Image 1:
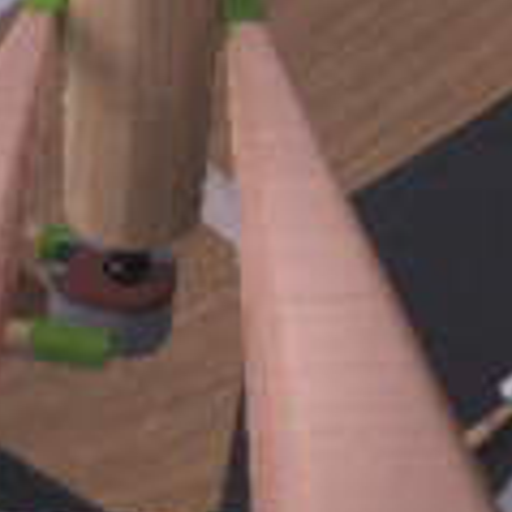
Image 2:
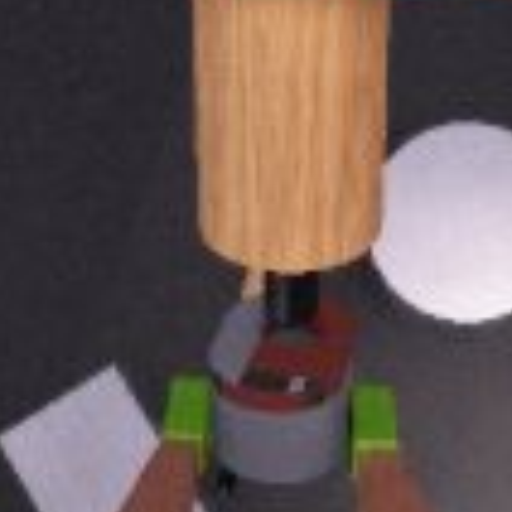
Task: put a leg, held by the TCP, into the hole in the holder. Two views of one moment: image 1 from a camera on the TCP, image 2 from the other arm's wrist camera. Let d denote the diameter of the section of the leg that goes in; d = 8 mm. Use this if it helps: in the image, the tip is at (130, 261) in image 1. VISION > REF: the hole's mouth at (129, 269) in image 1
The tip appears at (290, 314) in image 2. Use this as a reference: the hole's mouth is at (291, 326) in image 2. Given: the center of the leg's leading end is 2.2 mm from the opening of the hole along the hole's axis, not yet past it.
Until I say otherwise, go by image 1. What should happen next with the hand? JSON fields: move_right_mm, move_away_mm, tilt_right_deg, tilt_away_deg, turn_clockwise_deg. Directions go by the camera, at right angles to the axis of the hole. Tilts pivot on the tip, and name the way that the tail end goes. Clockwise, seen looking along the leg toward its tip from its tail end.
{"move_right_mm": -0.1, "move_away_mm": -0.1, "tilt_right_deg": 0, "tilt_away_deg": 0, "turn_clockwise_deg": 0}

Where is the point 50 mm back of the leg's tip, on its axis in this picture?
(141, 56)

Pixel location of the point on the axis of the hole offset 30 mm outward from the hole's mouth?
(135, 155)

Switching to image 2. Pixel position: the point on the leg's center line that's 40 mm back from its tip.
(290, 62)

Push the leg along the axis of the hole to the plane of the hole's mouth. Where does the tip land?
(290, 326)

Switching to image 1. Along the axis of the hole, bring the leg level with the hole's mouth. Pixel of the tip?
(130, 269)
